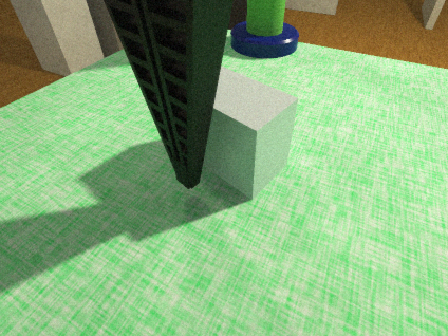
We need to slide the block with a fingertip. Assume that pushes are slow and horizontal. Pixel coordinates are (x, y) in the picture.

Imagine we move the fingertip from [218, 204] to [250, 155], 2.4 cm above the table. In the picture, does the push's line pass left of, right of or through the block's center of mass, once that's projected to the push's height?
Right of it

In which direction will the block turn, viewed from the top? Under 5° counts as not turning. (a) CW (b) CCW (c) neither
b
